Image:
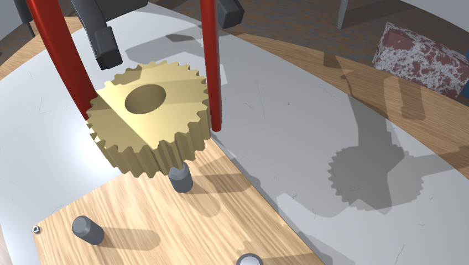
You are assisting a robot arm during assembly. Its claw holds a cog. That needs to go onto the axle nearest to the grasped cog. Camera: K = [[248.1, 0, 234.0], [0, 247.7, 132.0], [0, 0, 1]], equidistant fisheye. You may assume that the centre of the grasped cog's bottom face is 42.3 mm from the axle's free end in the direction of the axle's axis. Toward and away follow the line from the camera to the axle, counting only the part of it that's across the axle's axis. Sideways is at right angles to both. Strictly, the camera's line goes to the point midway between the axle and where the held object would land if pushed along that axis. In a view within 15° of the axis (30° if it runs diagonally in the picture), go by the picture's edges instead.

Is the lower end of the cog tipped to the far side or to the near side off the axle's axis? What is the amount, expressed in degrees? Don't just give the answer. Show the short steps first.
If it were straight, the cog would be seen about 43° from end-on
It's seen about 44° from end-on
Its top leans 44 - 43 = 1° to the far side, so its lower end points to the near side
=> near side, 1 degree
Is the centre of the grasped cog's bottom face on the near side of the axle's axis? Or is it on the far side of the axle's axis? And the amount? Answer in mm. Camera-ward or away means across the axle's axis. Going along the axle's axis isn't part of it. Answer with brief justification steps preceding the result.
Lower end at [155, 126], axle at [176, 168]
Gap along the axis ≈ 42.3 mm
Pushed straight on, it lands at [173, 173]
Its miss has a component of 3.9 px to the near side
Scale that way ≈ 1.45 px/mm
Offset = 3.9 / 1.45 = 2.7 mm
=> near side, 2.7 mm
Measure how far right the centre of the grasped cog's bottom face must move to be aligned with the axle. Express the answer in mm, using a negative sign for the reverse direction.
3.0
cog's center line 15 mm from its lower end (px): [146, 102]
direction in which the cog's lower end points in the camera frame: [0.00, 0.63, 0.78]
